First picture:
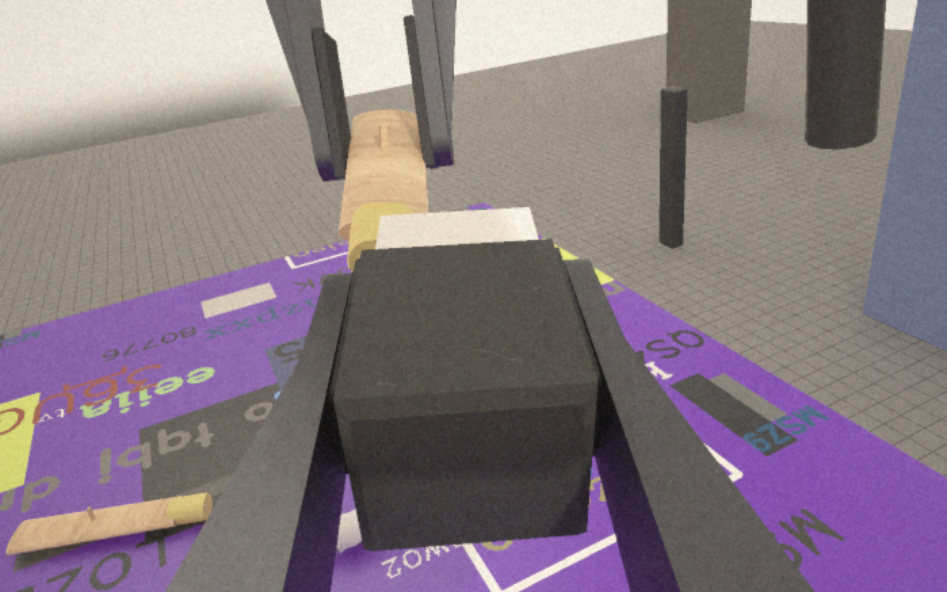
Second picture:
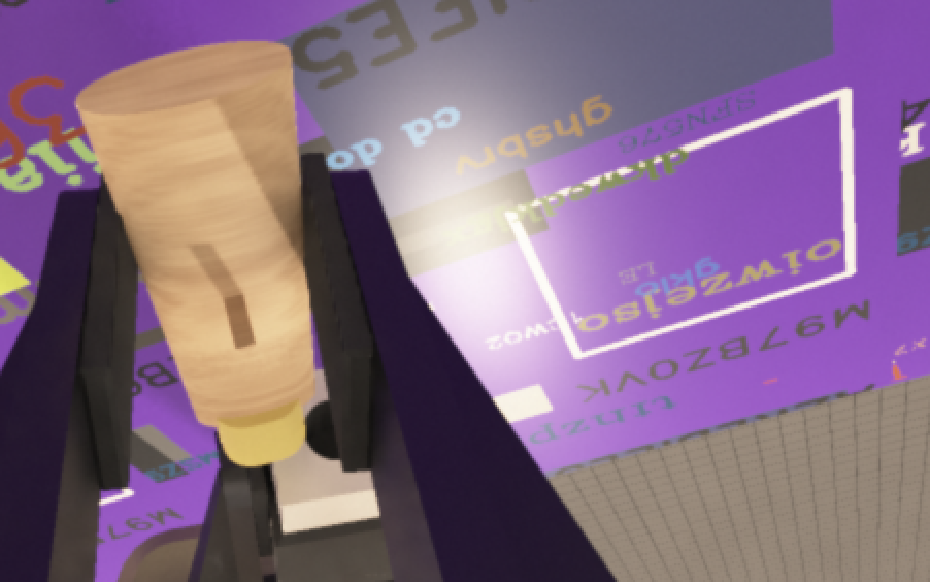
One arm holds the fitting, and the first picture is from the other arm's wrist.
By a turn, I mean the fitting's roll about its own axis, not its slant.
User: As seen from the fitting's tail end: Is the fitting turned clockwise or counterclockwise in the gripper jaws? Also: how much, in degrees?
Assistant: counterclockwise, 8°

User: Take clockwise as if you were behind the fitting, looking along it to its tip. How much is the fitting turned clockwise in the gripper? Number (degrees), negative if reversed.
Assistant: -8

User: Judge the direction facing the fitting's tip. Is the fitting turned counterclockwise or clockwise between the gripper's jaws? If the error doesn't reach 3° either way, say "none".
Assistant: clockwise
